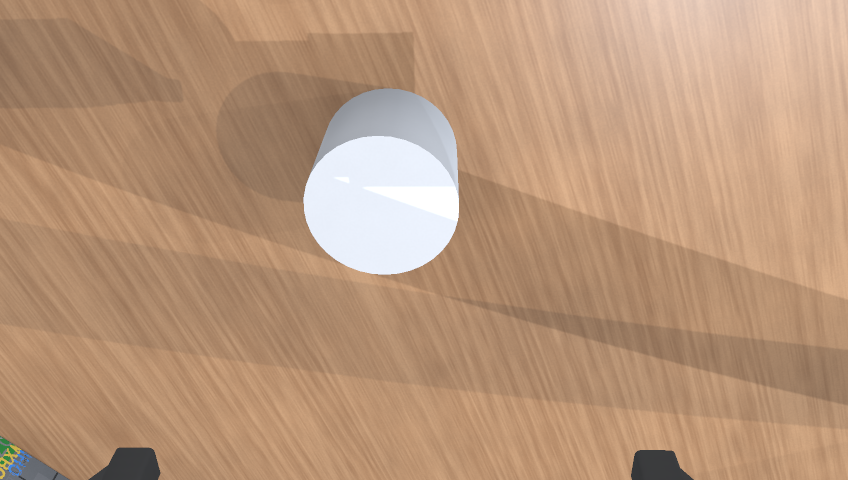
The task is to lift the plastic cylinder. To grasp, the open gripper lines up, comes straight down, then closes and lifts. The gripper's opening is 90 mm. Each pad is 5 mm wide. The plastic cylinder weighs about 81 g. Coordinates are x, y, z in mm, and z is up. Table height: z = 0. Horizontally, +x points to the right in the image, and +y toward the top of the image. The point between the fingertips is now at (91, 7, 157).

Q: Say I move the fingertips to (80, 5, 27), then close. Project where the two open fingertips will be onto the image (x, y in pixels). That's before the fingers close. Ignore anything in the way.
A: (254, 182) and (516, 180)

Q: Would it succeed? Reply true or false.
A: true

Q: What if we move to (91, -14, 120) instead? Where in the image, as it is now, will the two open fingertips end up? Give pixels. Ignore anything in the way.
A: (223, 409) and (587, 410)
